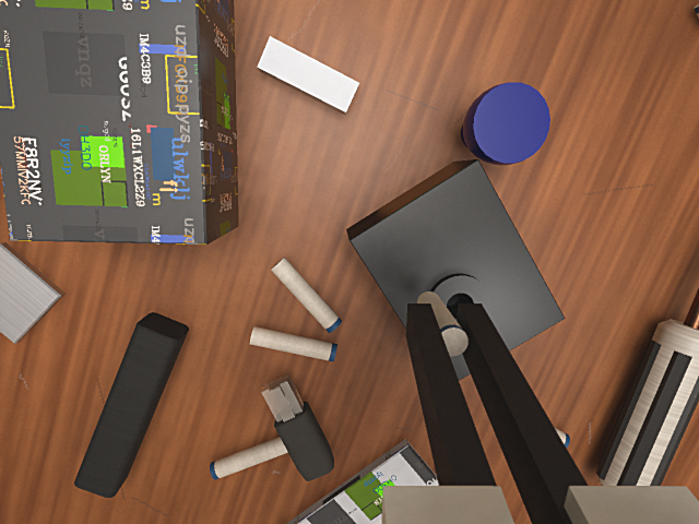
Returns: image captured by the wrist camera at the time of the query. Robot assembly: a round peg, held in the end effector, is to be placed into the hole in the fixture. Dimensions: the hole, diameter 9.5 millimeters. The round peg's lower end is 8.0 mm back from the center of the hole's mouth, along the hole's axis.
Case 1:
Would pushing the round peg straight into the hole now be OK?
No. Tilt the round peg's rear end 2° right, pivoting on its tip. Shift the round peg 12.7 mm right and 3.8 mm down in the image. Then slide it straight in.
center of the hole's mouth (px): x=460, y=306
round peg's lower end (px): x=428, y=302
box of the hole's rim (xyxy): [446, 293, 474, 319]
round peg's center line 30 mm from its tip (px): x=448, y=335
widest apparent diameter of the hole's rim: 28 px
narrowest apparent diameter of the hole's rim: 26 px
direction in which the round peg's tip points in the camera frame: [0.00, -0.21, 0.98]
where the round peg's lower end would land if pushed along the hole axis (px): x=423, y=296
